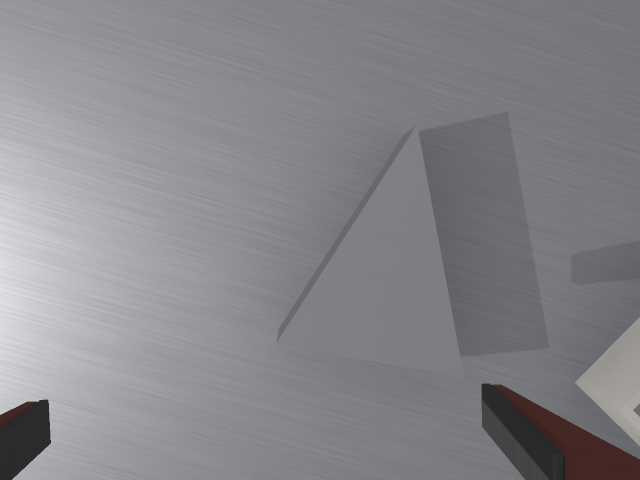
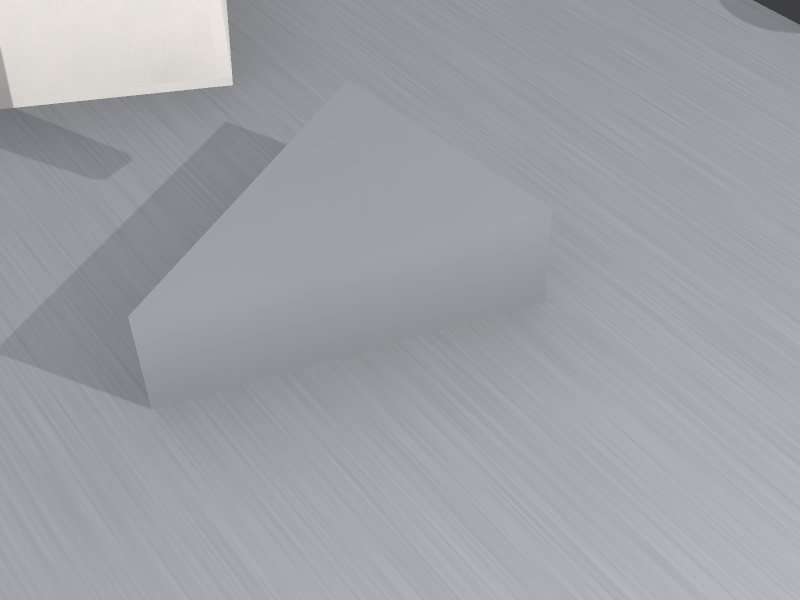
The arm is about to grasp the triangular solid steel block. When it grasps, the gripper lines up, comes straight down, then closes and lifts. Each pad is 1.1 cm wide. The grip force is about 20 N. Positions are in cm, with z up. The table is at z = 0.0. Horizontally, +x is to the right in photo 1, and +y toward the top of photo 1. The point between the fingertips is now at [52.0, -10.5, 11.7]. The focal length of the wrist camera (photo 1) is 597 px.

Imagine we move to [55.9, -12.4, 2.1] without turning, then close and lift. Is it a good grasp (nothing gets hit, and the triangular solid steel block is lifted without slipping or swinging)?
No.
